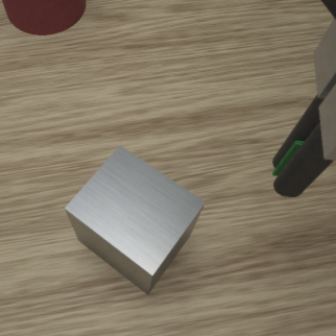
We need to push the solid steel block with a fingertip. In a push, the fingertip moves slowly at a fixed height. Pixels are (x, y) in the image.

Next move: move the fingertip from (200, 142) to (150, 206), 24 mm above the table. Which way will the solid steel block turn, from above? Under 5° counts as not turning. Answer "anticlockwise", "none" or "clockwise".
none
